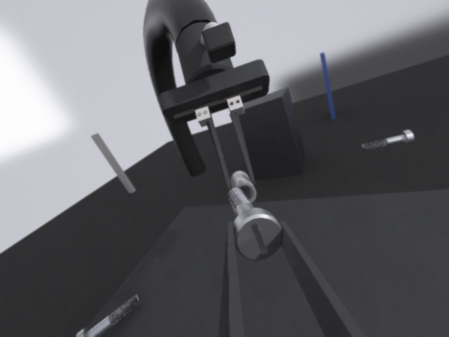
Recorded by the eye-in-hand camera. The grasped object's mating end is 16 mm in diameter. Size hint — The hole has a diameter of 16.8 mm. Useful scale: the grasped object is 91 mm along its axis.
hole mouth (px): (244, 194)
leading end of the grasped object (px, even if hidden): (235, 194)
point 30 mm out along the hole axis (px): (248, 204)
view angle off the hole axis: 19°
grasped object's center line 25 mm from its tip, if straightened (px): (237, 203)
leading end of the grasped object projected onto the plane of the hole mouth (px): (235, 193)
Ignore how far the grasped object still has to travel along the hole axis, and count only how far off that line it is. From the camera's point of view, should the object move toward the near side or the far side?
Toward the far side.
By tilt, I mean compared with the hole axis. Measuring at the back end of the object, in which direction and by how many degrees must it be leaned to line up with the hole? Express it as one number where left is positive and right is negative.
+6°
